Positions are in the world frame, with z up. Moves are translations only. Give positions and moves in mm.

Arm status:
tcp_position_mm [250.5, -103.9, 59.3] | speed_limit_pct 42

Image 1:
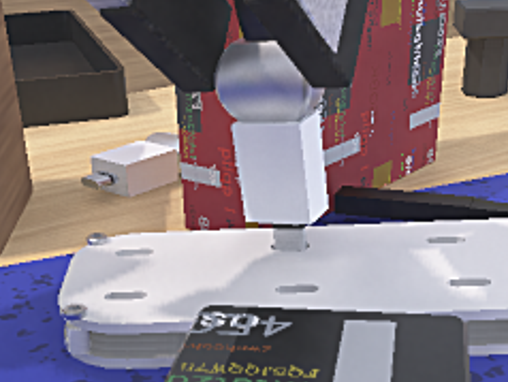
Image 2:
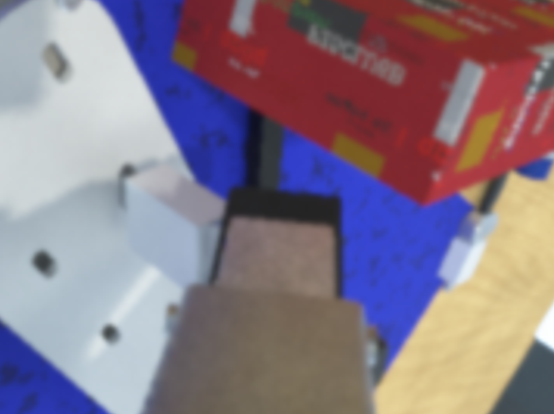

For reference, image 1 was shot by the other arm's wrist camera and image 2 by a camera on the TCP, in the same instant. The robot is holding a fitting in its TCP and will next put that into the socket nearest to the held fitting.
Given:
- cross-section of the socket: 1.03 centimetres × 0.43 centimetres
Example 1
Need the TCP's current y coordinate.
-103.9 mm
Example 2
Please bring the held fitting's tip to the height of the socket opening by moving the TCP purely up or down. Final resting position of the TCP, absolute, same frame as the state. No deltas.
[250.5, -103.9, 58.7]
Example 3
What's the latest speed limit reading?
42%
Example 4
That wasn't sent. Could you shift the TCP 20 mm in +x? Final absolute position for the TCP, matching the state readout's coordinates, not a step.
[270.5, -103.9, 59.3]
